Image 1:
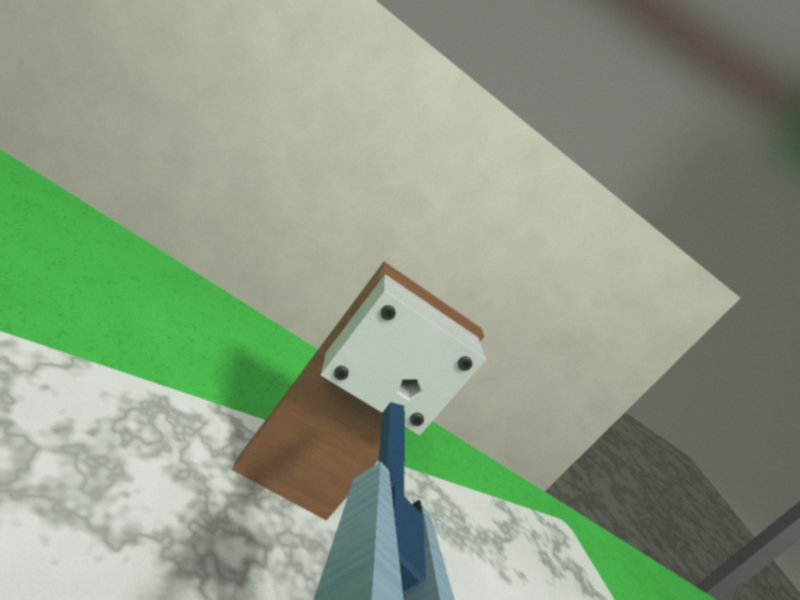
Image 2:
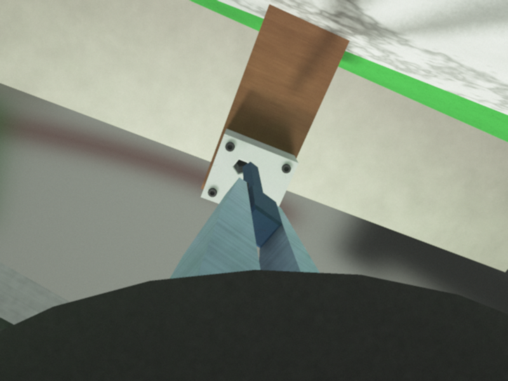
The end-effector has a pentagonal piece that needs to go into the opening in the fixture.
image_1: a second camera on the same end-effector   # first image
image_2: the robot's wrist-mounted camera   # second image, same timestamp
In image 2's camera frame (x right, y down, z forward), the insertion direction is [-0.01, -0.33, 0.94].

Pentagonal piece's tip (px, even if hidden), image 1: (394, 411)
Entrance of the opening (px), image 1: (409, 388)
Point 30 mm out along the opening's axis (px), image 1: (412, 437)
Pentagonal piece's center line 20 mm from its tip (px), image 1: (393, 445)
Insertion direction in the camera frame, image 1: [-0.02, -0.36, 0.93]
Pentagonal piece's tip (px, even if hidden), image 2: (250, 169)
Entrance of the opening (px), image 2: (240, 166)
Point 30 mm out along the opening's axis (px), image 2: (239, 182)
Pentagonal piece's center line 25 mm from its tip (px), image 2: (252, 184)
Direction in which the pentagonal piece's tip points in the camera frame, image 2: [-0.05, -0.34, 0.94]
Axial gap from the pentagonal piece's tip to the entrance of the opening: 13.3 mm
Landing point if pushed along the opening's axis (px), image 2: (250, 162)
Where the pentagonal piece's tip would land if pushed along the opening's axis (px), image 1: (394, 391)

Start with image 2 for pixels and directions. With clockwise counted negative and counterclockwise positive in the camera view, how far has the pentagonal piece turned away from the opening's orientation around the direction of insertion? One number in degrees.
-17°

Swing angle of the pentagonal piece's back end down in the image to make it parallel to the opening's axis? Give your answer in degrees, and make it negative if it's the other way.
-1

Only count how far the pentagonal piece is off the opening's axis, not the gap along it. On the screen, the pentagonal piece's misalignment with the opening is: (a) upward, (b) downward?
(a) upward

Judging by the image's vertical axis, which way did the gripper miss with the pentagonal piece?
Up

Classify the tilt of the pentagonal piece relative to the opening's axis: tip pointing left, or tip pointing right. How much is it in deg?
2 degrees left

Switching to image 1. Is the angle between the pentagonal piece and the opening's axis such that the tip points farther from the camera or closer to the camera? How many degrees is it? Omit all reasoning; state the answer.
1 degree farther
